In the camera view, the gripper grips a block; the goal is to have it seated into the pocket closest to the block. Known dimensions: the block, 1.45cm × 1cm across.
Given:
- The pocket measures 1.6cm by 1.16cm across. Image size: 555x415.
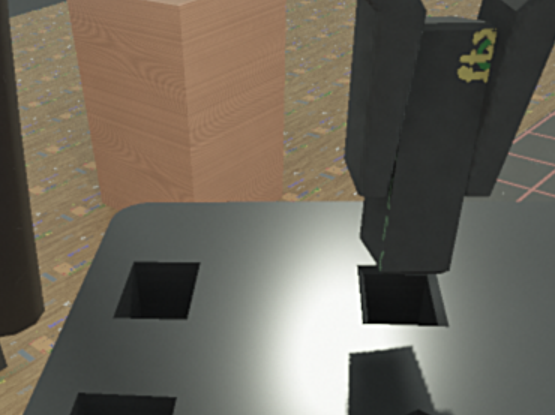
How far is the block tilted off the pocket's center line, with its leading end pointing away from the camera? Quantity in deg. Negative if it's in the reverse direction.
-11
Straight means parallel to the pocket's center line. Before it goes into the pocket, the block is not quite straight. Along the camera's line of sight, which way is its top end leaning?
Away from the camera
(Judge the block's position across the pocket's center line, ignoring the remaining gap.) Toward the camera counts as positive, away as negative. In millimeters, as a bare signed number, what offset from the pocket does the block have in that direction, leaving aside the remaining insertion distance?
9
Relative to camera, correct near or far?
Far
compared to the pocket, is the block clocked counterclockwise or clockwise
counterclockwise
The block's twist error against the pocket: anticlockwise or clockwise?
The twist error is anticlockwise.
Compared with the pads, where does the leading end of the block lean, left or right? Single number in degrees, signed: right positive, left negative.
1
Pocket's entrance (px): [399, 293]
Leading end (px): [400, 258]
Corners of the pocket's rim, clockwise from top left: [363, 268], [428, 269], [440, 322], [368, 320]
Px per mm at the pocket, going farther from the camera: 3.2
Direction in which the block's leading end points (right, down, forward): [0.01, 0.87, 0.50]
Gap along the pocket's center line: 13 mm
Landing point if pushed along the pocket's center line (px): [390, 322]
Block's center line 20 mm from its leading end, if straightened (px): [419, 133]
